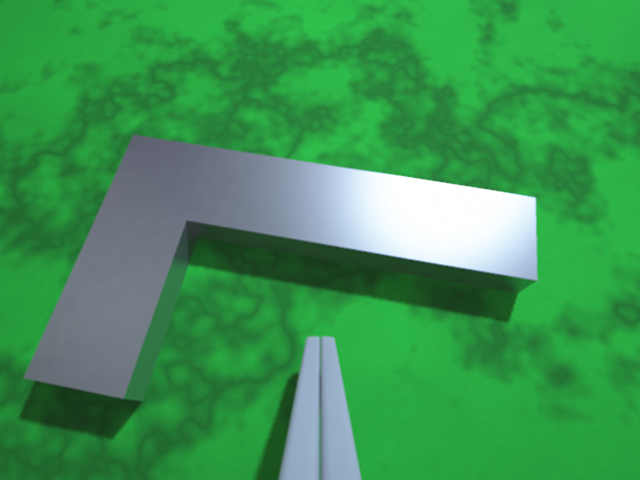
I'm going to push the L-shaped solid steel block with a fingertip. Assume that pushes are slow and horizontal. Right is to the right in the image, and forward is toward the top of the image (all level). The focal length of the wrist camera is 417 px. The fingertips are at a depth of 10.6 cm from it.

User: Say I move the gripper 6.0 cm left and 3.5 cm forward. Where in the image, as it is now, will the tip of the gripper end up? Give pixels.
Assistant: [113, 224]

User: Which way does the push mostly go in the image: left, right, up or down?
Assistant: left

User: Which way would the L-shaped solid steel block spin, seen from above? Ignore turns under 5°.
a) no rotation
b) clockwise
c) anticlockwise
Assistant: b
